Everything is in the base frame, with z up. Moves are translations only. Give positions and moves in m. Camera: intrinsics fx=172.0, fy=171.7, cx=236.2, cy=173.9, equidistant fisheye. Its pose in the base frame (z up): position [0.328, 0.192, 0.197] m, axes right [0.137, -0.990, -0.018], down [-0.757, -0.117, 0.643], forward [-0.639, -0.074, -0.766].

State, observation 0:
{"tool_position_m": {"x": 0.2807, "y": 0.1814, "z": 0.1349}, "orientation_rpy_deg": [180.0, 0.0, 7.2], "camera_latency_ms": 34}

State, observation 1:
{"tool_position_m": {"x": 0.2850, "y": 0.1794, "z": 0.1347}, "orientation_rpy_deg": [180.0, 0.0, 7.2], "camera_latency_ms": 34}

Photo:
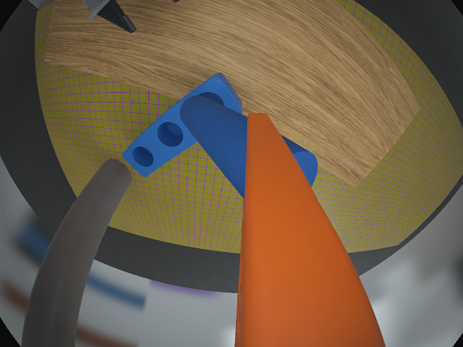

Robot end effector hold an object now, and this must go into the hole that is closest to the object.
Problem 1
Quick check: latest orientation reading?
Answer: [180.0, 0.0, 7.2]

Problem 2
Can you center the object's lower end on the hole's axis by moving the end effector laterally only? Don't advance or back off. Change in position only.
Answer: {"x": 0.0002, "y": -0.0083, "z": 0.0000}

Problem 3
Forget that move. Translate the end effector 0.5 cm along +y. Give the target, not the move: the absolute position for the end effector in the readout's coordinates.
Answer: {"x": 0.2850, "y": 0.1844, "z": 0.1347}

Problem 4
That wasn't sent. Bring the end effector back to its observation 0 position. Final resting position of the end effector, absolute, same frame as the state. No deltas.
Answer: {"x": 0.2807, "y": 0.1814, "z": 0.1349}
